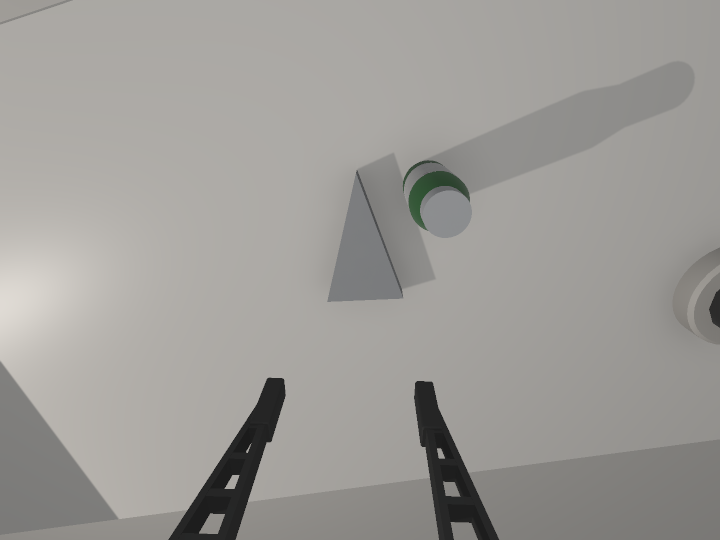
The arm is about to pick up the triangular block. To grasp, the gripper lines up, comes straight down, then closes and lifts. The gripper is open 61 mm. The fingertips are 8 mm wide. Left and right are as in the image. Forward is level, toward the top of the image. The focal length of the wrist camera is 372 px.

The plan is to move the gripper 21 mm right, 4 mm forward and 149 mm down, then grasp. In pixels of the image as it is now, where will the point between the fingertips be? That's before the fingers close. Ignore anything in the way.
(385, 261)

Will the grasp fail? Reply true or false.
true

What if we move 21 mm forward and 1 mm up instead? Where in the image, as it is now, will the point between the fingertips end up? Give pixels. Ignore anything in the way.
(348, 353)

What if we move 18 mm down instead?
(351, 363)

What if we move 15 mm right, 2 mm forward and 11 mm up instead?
(381, 402)

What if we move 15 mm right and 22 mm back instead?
(380, 424)
